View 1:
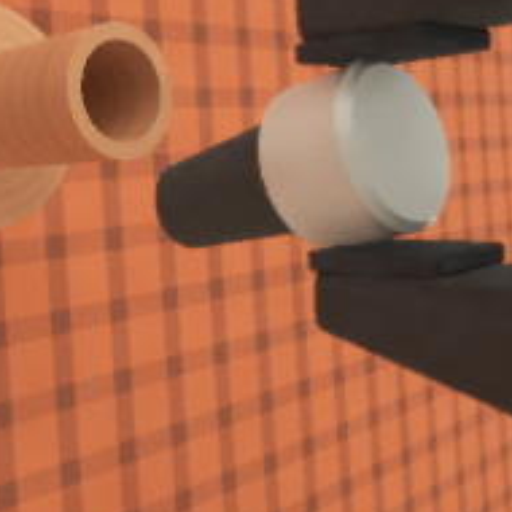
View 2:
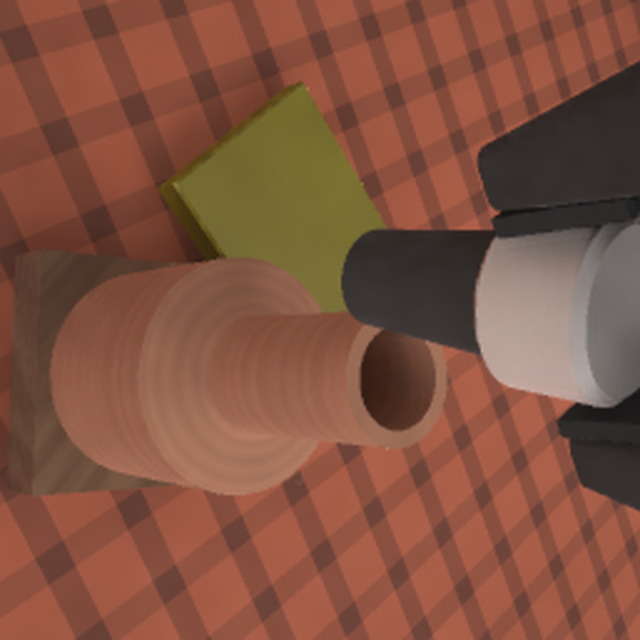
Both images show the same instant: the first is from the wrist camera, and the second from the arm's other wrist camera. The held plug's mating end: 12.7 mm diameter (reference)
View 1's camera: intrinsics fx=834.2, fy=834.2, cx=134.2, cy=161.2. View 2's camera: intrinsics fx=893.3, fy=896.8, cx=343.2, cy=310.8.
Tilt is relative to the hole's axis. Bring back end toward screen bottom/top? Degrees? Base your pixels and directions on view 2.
Toward screen top, 10°
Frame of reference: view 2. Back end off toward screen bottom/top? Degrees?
Toward screen bottom, 10°
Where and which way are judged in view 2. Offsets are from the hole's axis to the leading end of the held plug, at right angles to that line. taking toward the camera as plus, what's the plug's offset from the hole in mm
+9.6 mm
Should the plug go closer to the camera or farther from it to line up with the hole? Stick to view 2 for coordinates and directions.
Farther
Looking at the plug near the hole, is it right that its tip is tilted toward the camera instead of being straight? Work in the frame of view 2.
Yes
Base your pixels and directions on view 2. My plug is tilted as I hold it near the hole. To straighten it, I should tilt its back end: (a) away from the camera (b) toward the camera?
b
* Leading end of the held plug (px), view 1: [188, 205]
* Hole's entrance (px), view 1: [122, 90]
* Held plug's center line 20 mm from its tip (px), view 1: [313, 167]
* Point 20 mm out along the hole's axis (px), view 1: [240, 70]
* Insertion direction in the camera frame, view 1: [-0.65, 0.05, 0.75]
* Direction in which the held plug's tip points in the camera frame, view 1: [-0.62, 0.24, 0.75]
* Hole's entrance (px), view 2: [399, 378]
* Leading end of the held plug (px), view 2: [375, 277]
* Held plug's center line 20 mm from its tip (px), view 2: [525, 297]
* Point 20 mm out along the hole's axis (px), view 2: [526, 380]
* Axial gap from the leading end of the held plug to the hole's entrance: 6.8 mm
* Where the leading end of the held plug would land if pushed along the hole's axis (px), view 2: [337, 281]
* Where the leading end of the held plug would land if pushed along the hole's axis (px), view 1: [152, 205]
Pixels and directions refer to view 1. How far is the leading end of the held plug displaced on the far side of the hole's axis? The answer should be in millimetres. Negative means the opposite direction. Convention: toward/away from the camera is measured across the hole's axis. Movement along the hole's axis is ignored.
+3.3
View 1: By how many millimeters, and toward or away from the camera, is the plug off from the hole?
3.3 mm away from the camera.
